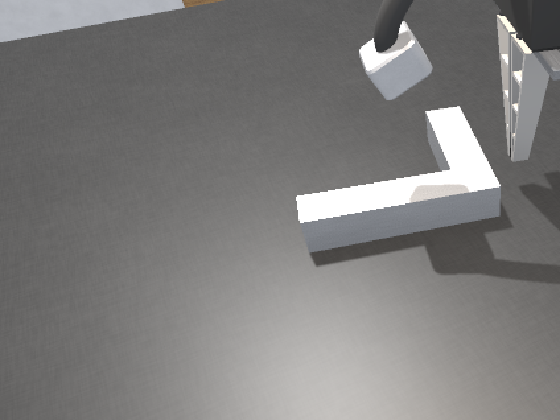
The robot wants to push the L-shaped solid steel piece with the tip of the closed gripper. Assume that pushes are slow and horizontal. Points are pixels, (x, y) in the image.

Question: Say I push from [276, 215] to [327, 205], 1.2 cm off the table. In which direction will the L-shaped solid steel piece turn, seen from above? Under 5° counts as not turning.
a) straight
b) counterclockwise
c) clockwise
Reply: a

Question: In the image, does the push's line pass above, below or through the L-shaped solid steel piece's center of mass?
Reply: Through it

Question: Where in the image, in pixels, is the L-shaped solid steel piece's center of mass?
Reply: [423, 184]

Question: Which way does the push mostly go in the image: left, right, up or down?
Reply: right
